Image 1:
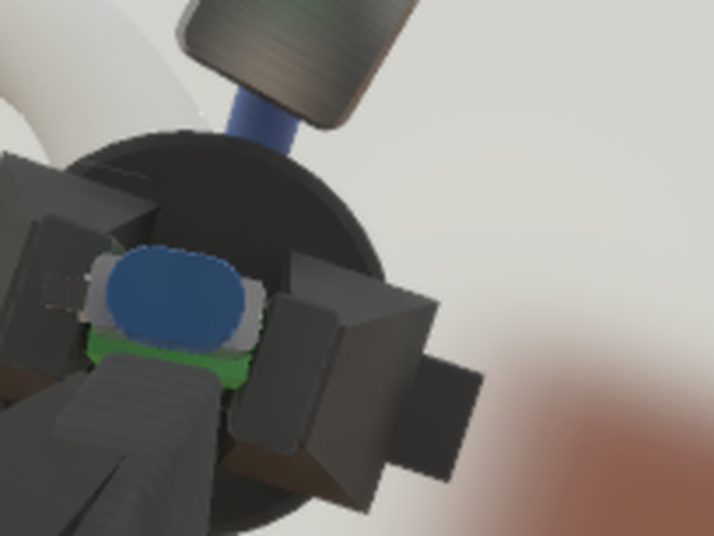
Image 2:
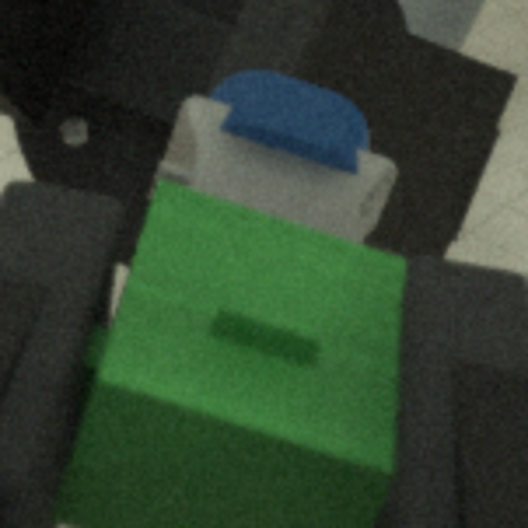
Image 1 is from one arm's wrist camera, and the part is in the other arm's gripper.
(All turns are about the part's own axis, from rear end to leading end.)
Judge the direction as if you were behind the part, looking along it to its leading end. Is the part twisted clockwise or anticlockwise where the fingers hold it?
Clockwise

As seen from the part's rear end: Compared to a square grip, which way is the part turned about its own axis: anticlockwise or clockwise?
Clockwise
